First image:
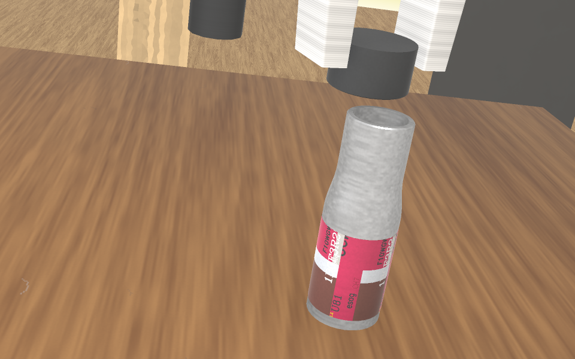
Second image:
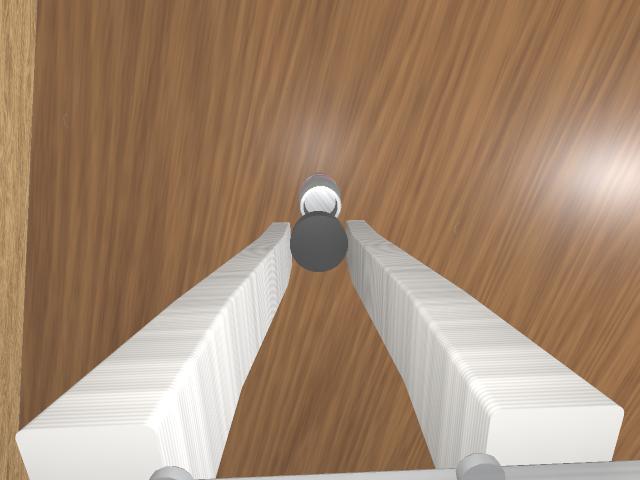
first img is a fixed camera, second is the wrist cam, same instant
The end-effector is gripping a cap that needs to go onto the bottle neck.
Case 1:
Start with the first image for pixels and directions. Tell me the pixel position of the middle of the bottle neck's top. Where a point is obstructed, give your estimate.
(381, 116)
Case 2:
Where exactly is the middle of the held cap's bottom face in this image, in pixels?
(367, 85)
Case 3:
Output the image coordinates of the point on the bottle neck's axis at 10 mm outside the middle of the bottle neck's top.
(387, 86)
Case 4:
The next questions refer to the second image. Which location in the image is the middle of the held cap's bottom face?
(318, 237)
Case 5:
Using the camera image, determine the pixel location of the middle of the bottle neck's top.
(320, 206)
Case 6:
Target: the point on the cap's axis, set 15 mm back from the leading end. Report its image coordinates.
(319, 243)
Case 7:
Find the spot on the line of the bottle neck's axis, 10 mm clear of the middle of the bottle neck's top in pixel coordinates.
(320, 209)
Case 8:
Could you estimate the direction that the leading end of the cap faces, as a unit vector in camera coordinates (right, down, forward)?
[-0.04, -0.23, 0.97]
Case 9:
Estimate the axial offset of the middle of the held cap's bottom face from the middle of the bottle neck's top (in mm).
6 mm
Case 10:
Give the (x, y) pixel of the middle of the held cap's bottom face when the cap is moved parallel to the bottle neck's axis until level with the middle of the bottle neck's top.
(318, 234)
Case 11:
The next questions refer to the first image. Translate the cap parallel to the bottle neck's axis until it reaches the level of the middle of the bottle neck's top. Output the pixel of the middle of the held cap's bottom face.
(364, 101)
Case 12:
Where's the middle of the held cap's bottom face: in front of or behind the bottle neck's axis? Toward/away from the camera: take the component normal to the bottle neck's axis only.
Behind
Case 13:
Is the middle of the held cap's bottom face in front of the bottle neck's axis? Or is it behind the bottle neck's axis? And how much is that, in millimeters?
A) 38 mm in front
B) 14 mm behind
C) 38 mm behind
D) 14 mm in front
B
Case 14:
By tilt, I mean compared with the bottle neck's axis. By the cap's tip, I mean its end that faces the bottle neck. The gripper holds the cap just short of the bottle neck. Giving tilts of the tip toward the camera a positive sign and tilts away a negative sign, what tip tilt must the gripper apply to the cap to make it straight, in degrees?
+2°
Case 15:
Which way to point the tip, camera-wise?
Toward the camera.
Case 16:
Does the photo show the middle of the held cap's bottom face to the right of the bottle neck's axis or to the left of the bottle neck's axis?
Left
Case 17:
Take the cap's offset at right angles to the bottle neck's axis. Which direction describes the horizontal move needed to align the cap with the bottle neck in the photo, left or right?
Right
